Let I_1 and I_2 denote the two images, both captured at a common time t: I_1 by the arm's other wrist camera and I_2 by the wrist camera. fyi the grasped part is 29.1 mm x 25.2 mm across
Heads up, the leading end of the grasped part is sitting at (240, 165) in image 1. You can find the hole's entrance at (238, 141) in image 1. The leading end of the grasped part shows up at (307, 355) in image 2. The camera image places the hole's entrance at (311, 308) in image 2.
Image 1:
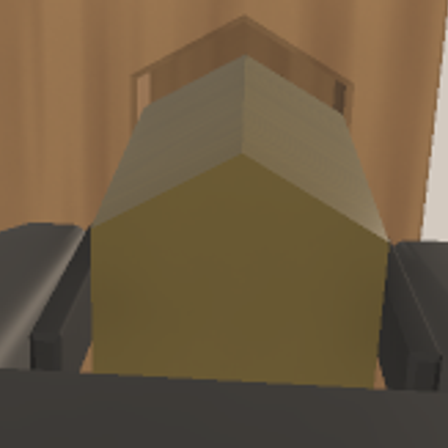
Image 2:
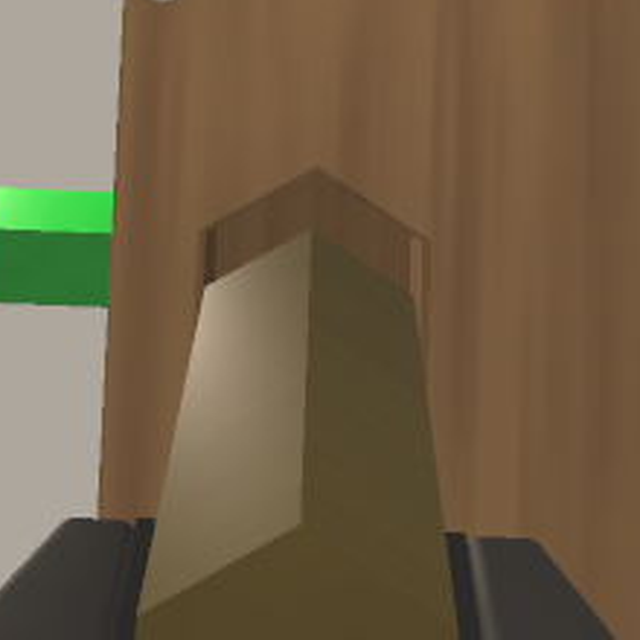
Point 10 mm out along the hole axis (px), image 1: (237, 163)
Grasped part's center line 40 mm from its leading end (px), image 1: (235, 307)
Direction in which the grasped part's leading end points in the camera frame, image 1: [0.06, -0.34, 0.94]
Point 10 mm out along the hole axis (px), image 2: (310, 362)
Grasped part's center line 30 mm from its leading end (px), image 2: (298, 591)
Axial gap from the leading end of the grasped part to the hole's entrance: 9 mm
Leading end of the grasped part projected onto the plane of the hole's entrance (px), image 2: (308, 304)
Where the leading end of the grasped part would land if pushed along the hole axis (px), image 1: (241, 144)
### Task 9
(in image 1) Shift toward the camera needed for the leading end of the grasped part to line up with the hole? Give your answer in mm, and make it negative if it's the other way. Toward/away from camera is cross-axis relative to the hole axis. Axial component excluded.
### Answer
0
